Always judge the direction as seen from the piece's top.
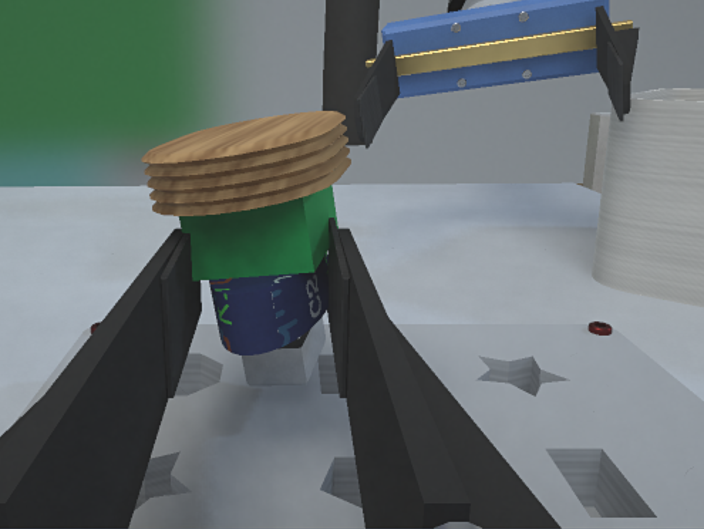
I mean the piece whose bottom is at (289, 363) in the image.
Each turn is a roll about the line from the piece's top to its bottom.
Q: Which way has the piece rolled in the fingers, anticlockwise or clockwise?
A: Clockwise
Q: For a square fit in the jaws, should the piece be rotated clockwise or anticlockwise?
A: Anticlockwise
